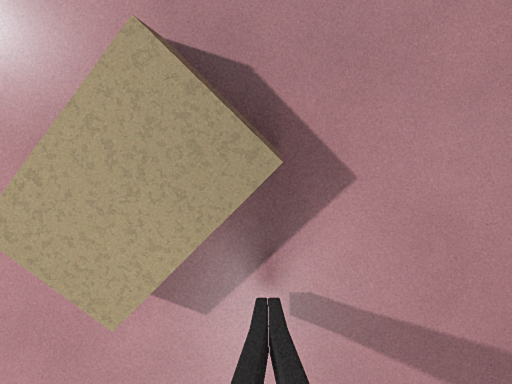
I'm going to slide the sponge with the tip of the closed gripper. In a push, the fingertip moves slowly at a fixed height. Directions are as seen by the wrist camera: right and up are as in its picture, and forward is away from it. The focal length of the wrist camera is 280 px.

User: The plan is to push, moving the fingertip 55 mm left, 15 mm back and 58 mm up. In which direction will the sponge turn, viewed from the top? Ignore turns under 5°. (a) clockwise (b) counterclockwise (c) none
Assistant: c

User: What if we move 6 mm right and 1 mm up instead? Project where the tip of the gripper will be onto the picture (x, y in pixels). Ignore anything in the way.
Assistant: (281, 307)
